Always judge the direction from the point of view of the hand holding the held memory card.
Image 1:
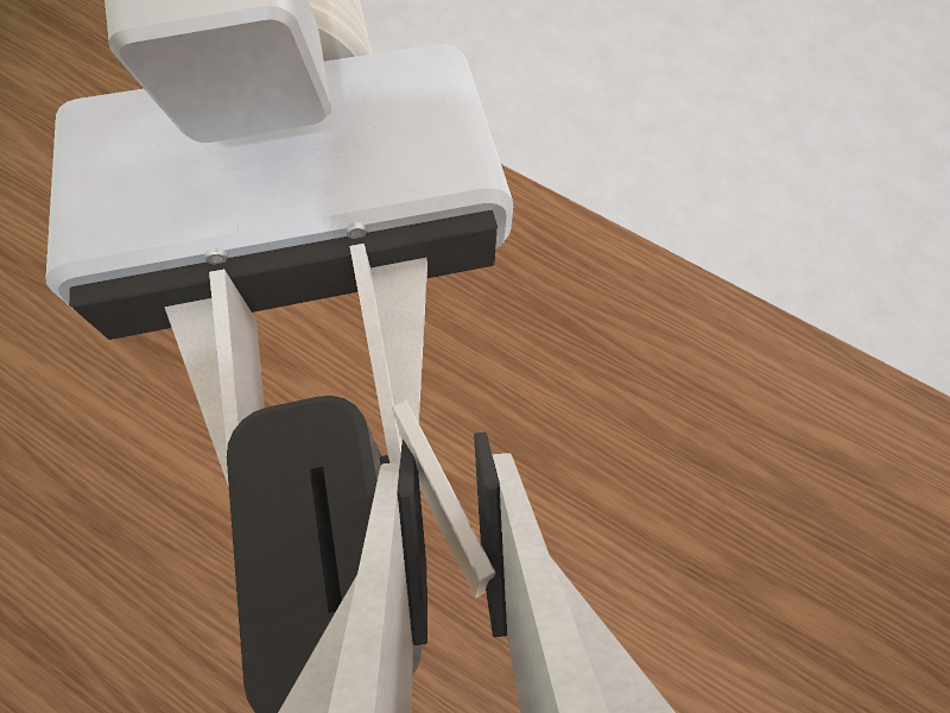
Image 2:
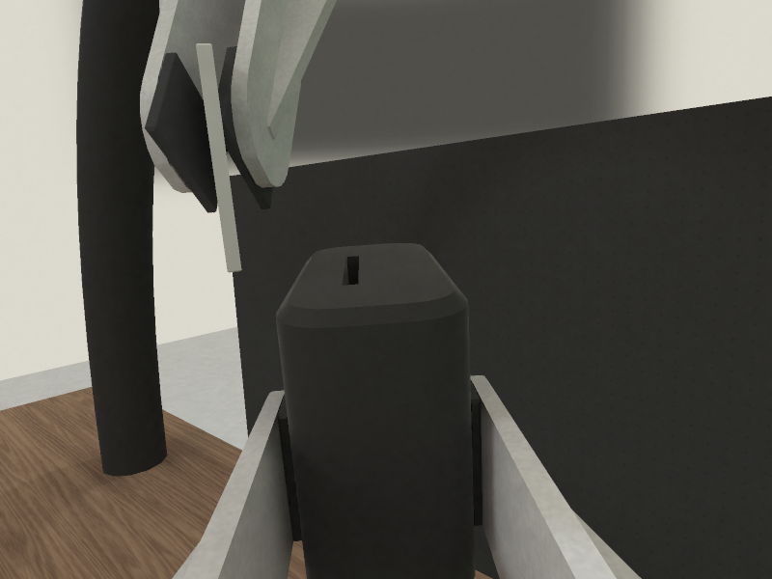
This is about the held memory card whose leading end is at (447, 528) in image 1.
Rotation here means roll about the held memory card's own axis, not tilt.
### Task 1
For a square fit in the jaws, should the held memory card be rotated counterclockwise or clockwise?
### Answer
clockwise
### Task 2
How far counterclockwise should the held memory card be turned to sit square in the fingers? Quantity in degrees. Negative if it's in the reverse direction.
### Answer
-23
